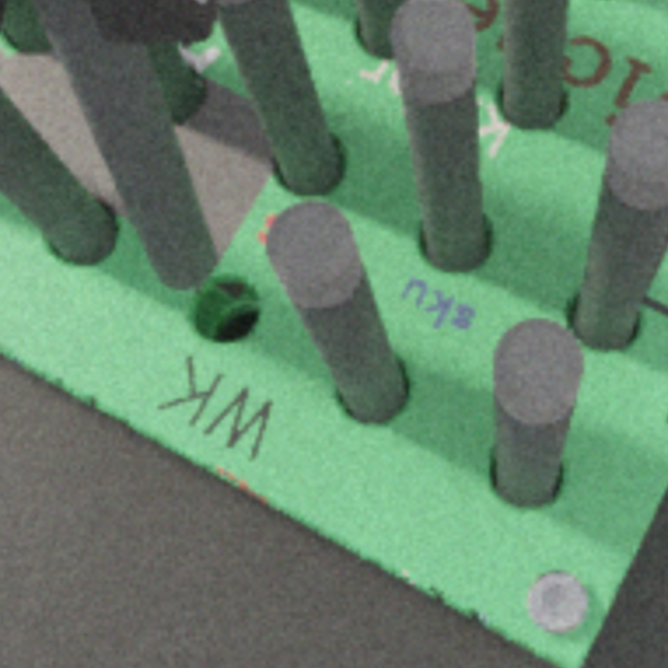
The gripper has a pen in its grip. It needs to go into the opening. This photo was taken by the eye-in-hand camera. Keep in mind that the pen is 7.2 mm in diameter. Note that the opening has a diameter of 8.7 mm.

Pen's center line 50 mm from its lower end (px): (122, 100)
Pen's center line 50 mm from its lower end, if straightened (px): (98, 164)

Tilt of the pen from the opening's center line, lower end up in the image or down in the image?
Down

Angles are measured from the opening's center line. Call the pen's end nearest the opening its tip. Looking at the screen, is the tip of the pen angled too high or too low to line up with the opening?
Too low
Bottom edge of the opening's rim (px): (222, 343)
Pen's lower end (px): (197, 291)

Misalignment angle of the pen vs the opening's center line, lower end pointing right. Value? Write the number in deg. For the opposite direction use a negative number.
-2

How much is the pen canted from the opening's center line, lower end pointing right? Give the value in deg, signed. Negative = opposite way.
-2
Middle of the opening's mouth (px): (224, 307)
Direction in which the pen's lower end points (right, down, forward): [-0.01, 0.47, 0.88]

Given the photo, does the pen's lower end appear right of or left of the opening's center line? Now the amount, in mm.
Left, 2 mm

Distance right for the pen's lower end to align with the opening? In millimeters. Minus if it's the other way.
2
